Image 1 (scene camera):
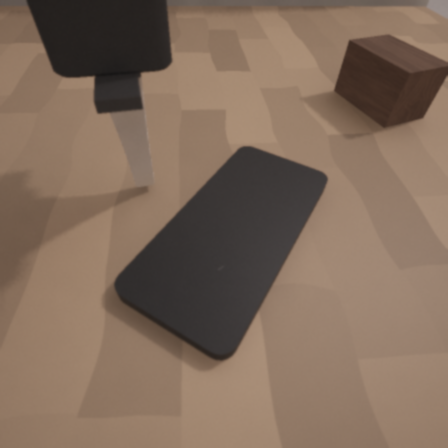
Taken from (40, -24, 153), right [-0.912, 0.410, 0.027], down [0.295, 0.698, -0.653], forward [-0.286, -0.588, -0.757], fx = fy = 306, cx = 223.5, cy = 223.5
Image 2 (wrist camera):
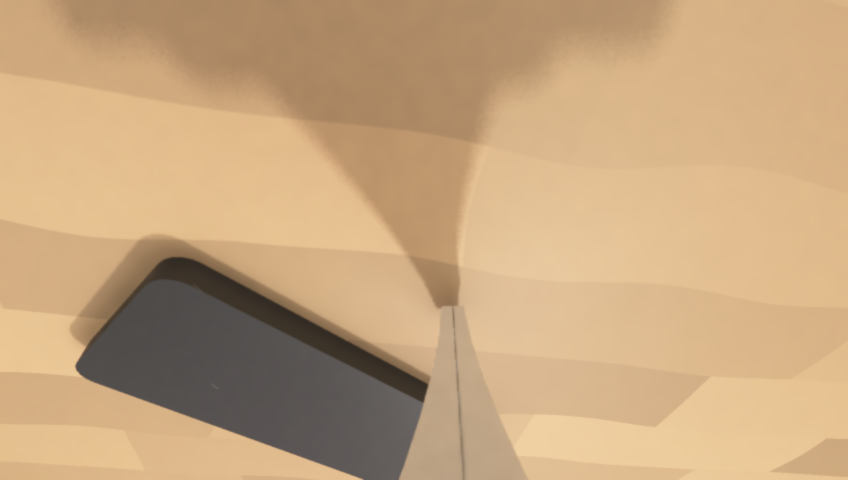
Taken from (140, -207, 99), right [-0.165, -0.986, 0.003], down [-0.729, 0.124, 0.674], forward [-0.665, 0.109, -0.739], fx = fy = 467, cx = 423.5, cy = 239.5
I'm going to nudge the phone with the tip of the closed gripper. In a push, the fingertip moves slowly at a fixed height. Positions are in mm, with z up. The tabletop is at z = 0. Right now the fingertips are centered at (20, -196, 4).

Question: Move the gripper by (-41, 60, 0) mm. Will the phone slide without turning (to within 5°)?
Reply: Yes

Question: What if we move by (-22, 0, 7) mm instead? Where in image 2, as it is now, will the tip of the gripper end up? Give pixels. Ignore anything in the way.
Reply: (460, 372)
